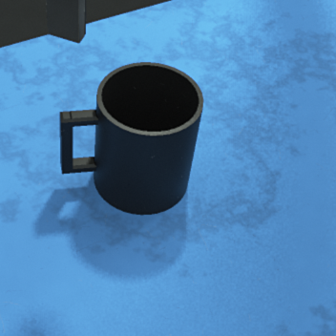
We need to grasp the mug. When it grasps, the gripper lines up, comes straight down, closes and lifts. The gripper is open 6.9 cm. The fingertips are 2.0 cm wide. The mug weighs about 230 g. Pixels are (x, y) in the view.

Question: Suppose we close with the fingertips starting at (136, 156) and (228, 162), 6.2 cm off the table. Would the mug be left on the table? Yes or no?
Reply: Yes
